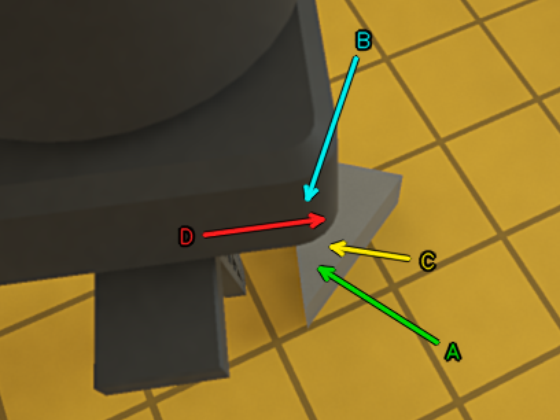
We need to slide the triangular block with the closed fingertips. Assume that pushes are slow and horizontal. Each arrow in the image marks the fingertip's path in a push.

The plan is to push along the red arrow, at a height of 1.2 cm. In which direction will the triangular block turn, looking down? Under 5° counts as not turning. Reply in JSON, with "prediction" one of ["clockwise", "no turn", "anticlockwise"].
{"prediction": "no turn"}
